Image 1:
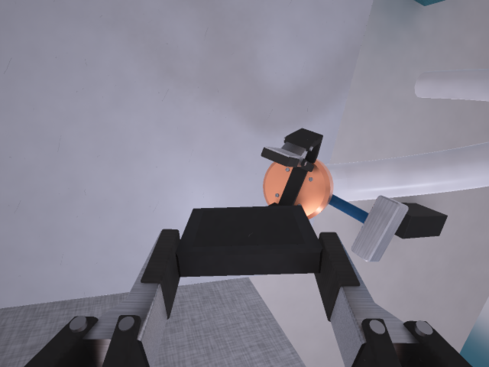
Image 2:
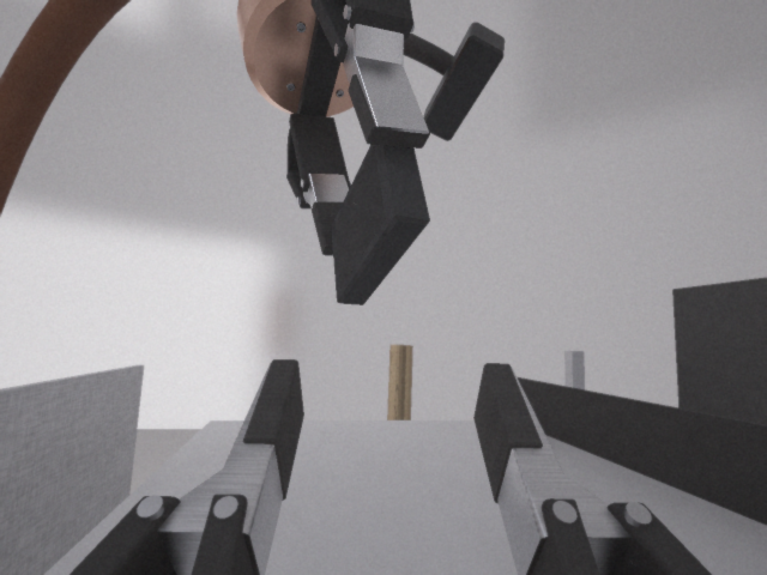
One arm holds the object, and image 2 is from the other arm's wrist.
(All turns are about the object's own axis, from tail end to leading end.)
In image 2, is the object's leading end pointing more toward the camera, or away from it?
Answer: toward
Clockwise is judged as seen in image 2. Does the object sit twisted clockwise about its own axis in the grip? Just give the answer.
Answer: yes
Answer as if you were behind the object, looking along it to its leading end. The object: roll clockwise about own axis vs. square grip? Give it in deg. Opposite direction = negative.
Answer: -3
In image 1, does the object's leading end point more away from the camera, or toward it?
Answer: away
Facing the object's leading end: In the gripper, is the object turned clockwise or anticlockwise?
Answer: clockwise
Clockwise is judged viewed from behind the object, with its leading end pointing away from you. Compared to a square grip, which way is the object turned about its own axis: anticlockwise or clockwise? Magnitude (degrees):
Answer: 3° anticlockwise
